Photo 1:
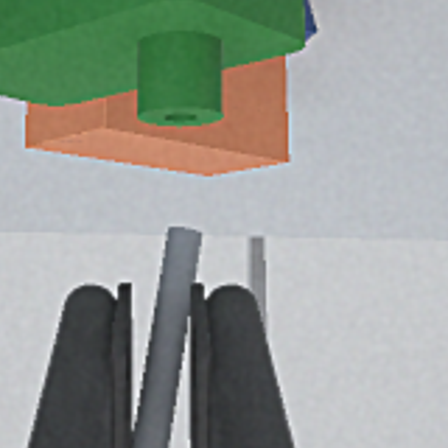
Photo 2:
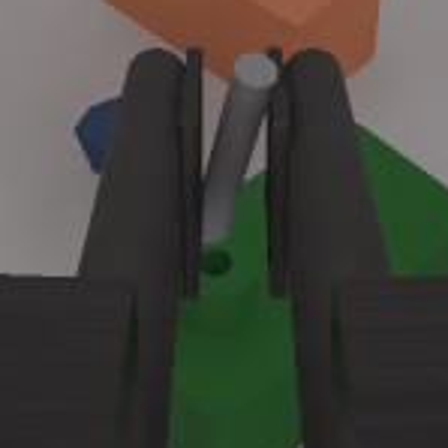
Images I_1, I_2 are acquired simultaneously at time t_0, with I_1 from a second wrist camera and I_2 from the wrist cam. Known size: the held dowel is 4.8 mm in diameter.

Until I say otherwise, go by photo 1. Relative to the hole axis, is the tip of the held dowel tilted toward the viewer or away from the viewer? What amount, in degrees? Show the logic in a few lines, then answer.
If it were straight, the held dowel would be seen about 84° from end-on
It's seen about 77° from end-on
Its back end leans 84 - 77 = 7° toward the viewer, so its tip points away from the viewer
Answer: 7 deg away
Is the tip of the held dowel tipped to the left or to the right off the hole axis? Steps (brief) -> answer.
Tip at (185, 231)
20 mm back along its center line: (161, 379)
If it were straight, that would be at (186, 381)
The difference has a component of 25.5 px to the left
At about 7.58 px/mm, that's 25.5 / 7.58 = 3.4 mm
Its back end leans asin(3.4 / 20) = 10° that way, so its tip points to the right
Answer: Right
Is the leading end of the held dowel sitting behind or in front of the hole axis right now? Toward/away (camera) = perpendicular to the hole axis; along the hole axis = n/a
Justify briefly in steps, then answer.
Photo 1: tip at (185, 231), hole at (180, 117)
Photo 2: tip at (209, 227), hole at (215, 262)
Let g be the gap along the axis, d the offset away from photo 1's camera, and s the offset to the right in photo 1
s ≈ 0.5 mm
In photo 1 it looks 15.7 mm out along the axis: 0.97 g + 0.22 d = 15.7
In photo 2 it looks 4.7 mm out along the axis: 0.59 g + 0.81 d + 0.01 s = 4.7
Solving: g = 17.8 mm, d = -7.2 mm
Answer: In front
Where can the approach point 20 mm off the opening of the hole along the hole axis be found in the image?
(181, 253)
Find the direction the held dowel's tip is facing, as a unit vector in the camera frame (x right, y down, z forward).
[0.17, -0.93, 0.33]
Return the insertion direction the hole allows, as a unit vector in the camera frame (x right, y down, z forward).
[-0.01, -0.98, 0.21]
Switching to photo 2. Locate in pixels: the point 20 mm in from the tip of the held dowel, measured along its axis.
(234, 142)
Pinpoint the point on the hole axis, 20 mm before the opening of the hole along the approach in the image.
(212, 176)
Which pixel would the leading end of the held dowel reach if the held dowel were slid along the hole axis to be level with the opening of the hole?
(211, 301)
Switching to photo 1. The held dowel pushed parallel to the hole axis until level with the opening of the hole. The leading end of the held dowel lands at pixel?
(184, 106)
